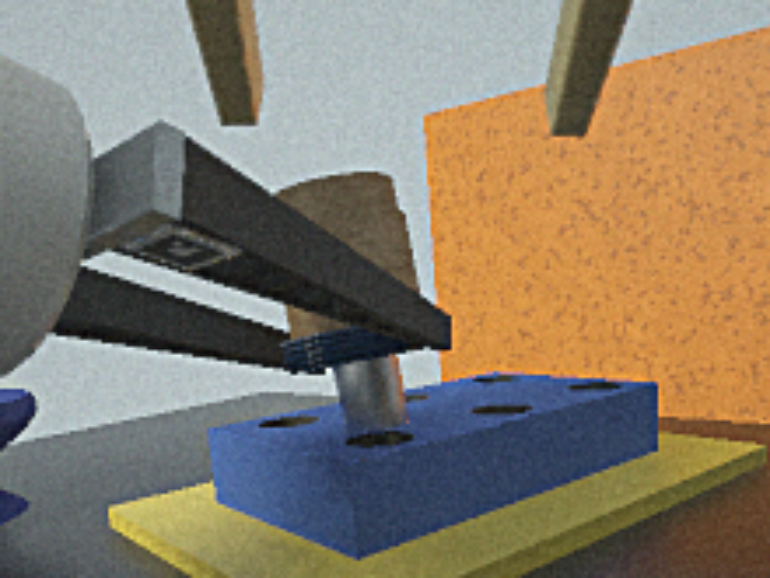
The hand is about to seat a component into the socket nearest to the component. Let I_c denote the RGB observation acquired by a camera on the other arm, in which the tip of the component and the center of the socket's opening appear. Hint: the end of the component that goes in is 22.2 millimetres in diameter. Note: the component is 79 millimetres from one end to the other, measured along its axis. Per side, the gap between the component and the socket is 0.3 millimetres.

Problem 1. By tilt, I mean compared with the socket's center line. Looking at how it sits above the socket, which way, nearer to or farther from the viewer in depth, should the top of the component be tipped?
Toward the viewer
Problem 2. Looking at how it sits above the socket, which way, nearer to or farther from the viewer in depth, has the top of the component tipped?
Away from the viewer
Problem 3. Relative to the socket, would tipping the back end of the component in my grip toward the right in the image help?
Yes
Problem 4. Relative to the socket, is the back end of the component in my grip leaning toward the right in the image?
No
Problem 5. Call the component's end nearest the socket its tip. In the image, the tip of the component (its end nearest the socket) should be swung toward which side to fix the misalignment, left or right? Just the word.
left
